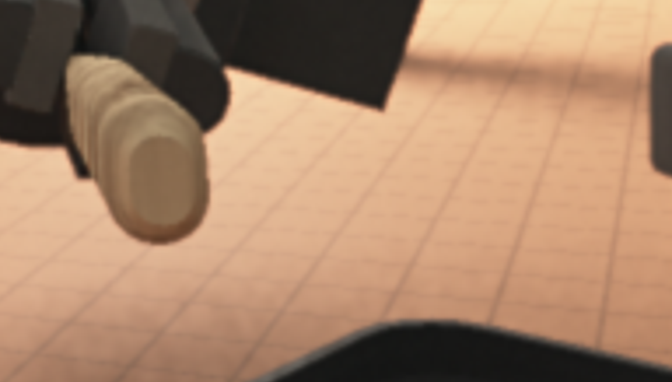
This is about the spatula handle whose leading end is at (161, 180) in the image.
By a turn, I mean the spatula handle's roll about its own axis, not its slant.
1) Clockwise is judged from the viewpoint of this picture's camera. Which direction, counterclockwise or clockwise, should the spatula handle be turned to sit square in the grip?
Clockwise
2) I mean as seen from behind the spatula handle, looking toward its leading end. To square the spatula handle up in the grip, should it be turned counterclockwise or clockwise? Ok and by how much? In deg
Counterclockwise, 19°
